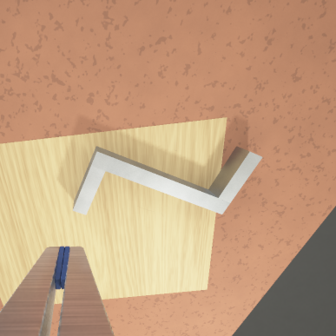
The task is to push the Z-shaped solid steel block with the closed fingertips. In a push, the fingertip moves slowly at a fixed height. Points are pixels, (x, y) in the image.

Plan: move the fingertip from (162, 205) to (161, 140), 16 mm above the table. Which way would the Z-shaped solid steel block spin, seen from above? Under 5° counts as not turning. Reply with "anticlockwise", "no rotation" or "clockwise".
anticlockwise
